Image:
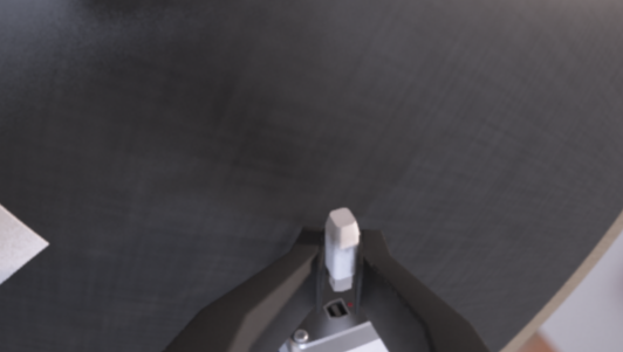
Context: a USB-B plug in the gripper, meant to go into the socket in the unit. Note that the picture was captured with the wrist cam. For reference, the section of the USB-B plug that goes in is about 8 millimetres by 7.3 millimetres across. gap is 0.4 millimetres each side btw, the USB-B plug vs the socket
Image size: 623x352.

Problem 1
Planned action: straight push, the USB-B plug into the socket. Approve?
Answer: No. Shift the USB-B plug 1 mm left and 5 mm to the near side. Then guide it straight in.
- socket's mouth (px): (336, 309)
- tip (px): (339, 284)
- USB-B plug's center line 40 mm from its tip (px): (342, 221)
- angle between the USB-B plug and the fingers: 64°
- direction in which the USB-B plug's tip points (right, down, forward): [-0.01, 0.84, 0.55]
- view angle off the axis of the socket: 32°
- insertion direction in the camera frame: [-0.01, 0.84, 0.53]
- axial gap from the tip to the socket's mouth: 14 mm
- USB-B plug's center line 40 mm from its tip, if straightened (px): (342, 220)
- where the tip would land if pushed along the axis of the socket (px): (338, 301)
